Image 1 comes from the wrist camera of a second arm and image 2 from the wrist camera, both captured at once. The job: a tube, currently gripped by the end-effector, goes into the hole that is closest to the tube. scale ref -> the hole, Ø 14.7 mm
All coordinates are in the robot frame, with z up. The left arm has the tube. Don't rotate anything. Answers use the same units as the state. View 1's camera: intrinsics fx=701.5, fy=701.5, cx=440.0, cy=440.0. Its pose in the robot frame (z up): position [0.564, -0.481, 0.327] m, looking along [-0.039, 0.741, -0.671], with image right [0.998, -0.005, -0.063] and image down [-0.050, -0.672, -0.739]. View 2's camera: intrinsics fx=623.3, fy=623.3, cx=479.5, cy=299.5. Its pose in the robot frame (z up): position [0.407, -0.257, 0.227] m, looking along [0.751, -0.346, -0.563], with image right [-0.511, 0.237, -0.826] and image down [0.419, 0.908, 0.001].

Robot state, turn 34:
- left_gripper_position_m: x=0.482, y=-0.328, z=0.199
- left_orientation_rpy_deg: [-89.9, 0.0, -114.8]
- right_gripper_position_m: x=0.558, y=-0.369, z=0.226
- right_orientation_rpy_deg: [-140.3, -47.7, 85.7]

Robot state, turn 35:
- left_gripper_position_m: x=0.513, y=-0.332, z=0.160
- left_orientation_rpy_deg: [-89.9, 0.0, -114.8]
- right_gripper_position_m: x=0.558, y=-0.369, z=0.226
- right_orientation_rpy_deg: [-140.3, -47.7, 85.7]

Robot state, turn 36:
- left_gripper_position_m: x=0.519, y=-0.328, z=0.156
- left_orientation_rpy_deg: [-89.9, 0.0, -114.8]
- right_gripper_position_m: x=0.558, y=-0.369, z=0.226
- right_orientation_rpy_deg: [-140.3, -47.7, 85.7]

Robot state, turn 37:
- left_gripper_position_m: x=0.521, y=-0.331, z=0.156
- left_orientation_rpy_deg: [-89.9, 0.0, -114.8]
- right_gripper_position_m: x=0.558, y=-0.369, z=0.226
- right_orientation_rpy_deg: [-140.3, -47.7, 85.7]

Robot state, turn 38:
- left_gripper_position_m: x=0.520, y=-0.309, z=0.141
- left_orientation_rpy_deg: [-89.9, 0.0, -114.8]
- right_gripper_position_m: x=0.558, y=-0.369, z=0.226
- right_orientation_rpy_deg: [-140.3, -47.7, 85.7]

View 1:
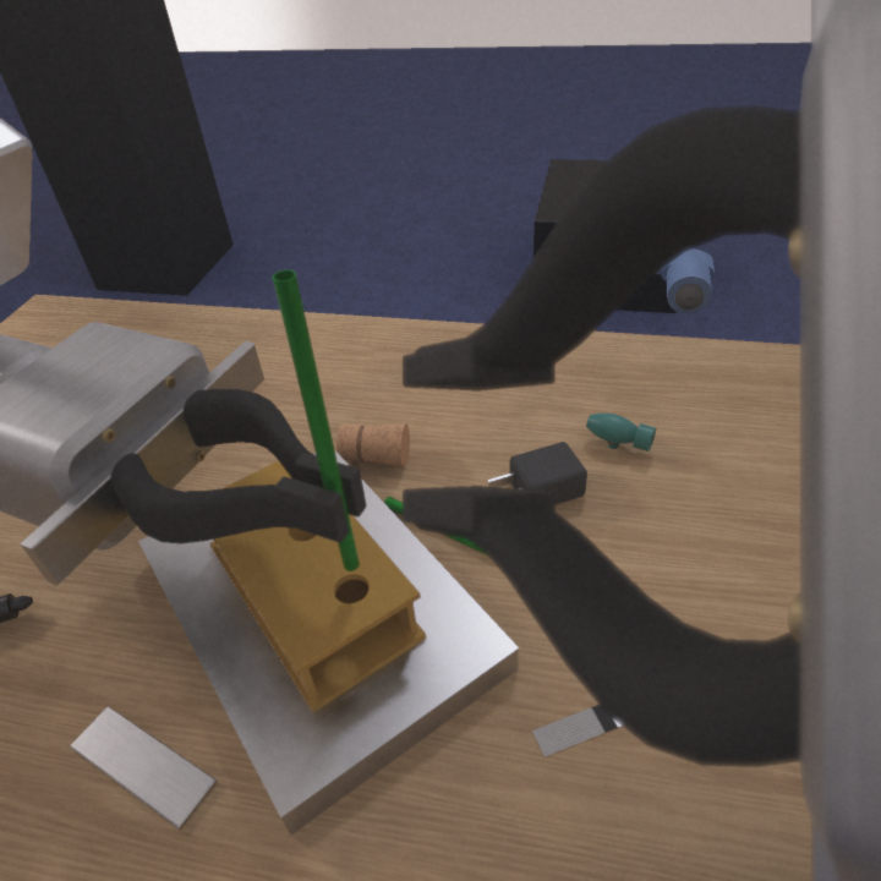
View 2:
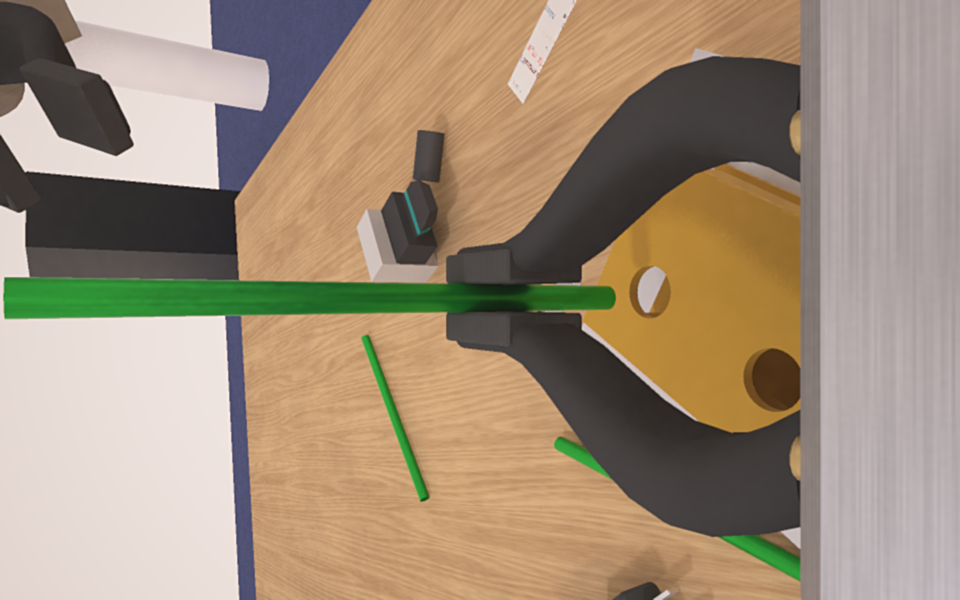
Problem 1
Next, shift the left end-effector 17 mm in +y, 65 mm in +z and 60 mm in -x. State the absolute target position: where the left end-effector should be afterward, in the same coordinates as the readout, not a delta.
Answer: x=0.460, y=-0.292, z=0.206
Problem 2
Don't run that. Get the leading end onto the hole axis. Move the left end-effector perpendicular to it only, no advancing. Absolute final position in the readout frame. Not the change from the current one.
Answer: x=0.518, y=-0.310, z=0.141
